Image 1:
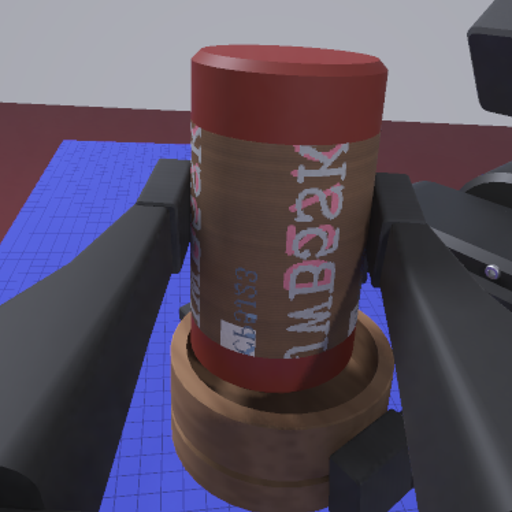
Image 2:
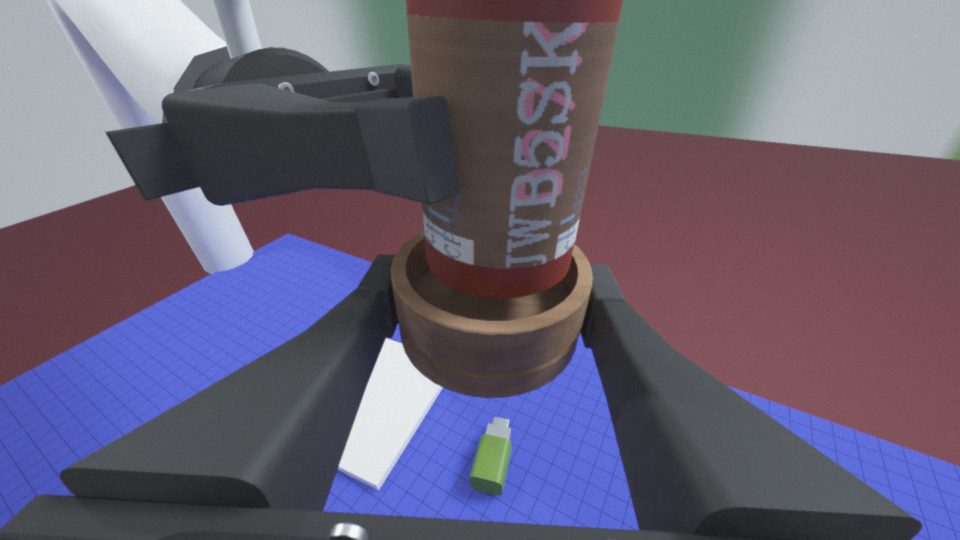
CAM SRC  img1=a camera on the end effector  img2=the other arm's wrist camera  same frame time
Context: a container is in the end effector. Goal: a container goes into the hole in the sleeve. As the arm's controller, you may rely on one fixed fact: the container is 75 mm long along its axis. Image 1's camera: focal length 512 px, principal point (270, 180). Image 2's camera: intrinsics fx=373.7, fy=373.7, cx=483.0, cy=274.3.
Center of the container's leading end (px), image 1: (271, 340)
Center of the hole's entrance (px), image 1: (282, 341)
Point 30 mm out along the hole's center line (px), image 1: (289, 240)
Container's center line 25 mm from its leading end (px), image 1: (277, 257)
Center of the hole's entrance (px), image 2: (491, 261)
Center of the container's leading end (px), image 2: (497, 257)
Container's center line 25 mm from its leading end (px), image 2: (502, 178)
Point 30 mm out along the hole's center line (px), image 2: (496, 163)
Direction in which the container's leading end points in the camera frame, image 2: [-0.03, 0.80, 0.60]
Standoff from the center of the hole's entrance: 0.2 mm
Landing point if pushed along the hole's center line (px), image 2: (497, 257)
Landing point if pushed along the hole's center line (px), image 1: (271, 341)
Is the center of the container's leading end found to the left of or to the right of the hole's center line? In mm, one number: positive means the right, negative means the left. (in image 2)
1.7
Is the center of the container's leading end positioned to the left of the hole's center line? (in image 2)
No
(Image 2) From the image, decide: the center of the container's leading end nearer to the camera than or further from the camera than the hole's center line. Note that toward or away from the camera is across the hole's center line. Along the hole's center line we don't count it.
Further
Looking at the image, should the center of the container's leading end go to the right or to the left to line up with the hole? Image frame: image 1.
Right
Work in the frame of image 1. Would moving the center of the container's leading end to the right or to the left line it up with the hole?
Right
